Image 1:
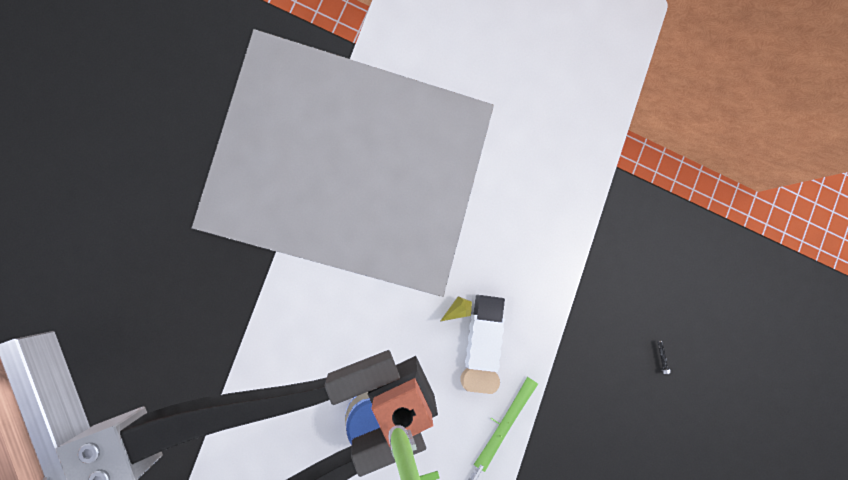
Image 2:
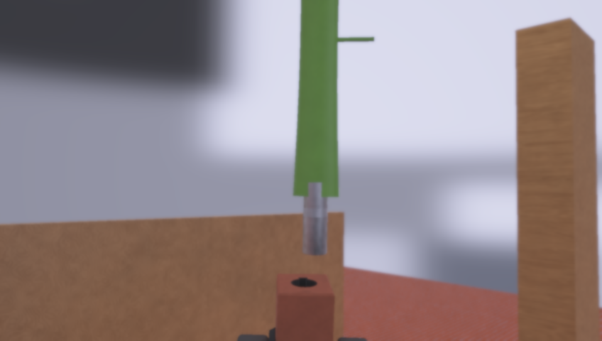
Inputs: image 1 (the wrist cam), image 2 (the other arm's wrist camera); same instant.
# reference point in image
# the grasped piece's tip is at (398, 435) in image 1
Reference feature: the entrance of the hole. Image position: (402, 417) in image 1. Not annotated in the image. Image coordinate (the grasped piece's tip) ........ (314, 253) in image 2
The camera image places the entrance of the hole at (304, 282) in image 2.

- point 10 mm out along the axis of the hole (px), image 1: (402, 428)
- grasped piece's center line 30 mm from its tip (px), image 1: (407, 469)
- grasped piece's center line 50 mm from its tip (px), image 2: (319, 21)
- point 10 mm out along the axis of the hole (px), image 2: (305, 238)
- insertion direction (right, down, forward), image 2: [-0.03, 1.00, 0.09]
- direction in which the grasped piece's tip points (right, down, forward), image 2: [-0.02, 1.00, -0.01]
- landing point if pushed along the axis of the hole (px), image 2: (313, 286)
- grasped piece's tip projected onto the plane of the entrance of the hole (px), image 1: (398, 427)
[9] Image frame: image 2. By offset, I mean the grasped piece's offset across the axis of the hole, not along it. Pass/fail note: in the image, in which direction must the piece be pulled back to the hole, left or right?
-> Left
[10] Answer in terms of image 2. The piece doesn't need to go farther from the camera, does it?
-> Yes, it does.
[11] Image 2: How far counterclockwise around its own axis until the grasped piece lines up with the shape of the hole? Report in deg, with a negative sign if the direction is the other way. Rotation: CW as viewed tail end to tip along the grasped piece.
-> 11
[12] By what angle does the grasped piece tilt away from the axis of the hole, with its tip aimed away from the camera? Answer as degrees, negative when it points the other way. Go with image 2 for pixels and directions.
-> -5
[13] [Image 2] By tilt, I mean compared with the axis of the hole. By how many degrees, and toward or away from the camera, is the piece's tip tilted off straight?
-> 5 degrees, toward the camera.
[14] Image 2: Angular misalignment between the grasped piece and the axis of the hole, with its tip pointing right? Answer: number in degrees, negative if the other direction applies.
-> 1
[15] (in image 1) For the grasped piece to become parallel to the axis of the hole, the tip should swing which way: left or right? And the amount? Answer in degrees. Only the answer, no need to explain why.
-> right, 5°
